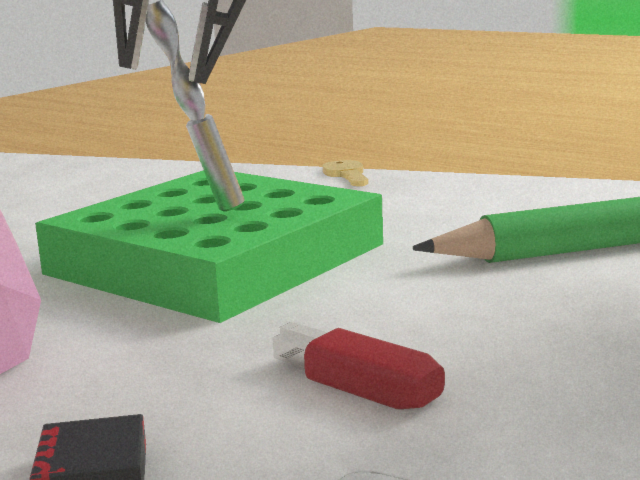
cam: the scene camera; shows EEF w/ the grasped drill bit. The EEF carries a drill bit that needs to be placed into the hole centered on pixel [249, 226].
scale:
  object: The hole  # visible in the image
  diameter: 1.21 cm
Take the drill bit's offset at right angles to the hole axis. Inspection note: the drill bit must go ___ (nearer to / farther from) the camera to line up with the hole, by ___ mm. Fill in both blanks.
Nearer to, 14.6 mm
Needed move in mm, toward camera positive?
14.6 mm
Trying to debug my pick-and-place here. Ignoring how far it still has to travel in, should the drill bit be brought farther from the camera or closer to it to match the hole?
Closer
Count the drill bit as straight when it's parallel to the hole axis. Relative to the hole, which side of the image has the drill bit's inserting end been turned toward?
Right
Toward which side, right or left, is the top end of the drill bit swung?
left
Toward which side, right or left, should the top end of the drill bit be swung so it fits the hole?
right
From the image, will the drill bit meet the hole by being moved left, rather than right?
No
